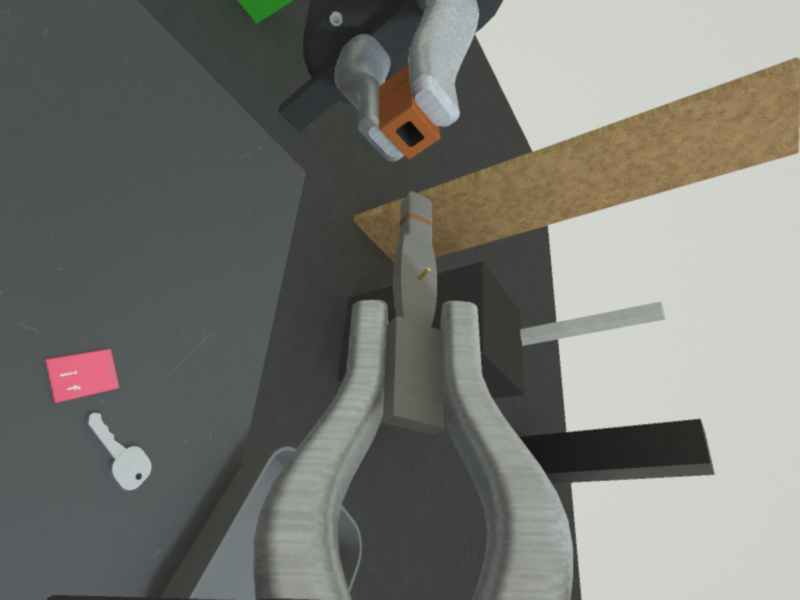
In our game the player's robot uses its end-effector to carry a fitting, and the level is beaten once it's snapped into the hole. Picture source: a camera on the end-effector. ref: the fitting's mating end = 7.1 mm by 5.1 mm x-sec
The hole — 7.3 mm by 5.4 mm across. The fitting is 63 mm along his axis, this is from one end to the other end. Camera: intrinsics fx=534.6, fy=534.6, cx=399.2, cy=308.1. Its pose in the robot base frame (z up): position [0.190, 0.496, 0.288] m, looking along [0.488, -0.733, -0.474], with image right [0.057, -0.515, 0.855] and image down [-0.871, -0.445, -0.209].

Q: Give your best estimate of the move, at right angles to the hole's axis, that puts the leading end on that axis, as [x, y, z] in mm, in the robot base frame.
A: [0.9, 5.9, 2.5]
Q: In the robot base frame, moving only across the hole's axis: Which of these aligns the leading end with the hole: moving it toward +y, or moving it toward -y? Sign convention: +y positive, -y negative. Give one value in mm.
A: 6
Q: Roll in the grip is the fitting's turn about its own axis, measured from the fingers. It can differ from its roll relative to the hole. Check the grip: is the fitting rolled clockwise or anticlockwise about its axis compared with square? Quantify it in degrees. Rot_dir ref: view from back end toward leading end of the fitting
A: clockwise, 30.6°
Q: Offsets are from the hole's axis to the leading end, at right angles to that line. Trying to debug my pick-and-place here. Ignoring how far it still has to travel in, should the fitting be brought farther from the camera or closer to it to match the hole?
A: Closer
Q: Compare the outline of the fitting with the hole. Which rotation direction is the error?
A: Counterclockwise
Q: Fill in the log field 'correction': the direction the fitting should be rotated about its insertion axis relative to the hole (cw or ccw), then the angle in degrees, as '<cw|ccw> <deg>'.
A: cw 22.1
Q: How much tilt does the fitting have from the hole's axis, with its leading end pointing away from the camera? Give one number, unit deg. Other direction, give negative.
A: -3.6
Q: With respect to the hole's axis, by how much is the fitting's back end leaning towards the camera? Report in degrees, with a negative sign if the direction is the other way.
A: -3.6
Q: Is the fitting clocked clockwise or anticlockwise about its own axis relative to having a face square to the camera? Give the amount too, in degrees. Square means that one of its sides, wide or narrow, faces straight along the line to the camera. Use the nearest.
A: clockwise, 30.7°
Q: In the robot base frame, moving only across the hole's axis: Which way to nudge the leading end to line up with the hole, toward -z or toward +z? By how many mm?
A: +z, 2 mm
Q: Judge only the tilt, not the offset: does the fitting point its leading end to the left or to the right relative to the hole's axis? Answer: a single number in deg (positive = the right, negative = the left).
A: 3.3
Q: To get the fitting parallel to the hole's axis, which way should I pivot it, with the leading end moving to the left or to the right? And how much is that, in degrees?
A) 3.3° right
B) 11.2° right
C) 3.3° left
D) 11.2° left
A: C
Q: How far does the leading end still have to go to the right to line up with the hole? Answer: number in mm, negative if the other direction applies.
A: 0
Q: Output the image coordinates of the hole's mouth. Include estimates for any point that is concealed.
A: (410, 134)
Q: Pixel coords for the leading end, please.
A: (416, 199)
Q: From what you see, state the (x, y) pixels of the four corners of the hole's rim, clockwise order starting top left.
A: (394, 130), (409, 119), (425, 137), (410, 148)
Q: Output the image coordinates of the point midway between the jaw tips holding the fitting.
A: (414, 315)
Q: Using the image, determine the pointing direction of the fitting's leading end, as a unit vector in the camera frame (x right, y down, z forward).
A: [0.03, -0.82, 0.56]
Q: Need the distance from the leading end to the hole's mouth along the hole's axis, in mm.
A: 20 mm
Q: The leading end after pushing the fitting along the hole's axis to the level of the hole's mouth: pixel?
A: (412, 153)
